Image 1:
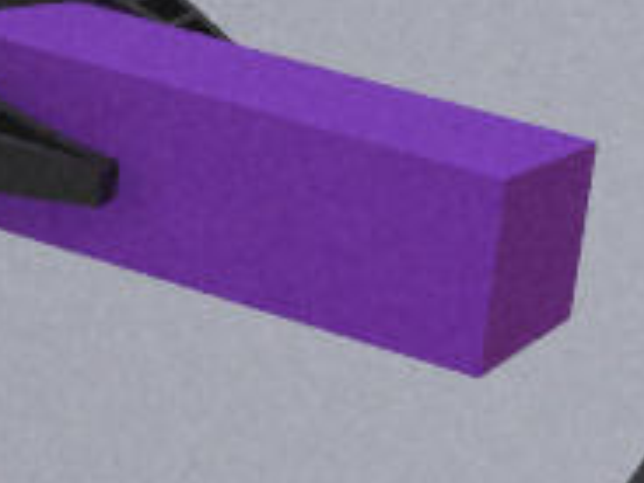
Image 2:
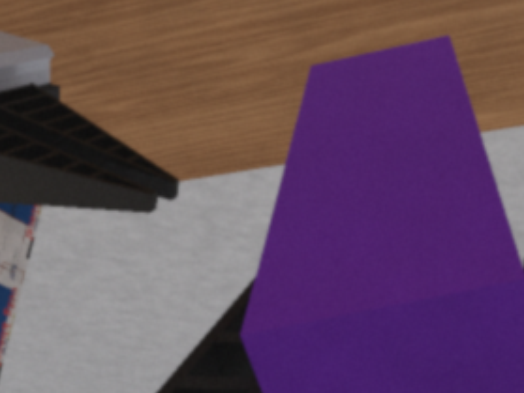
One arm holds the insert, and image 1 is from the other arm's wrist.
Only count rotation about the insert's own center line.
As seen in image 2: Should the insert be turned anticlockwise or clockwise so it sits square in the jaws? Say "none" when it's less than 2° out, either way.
clockwise
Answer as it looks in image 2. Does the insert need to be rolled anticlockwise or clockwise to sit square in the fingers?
clockwise
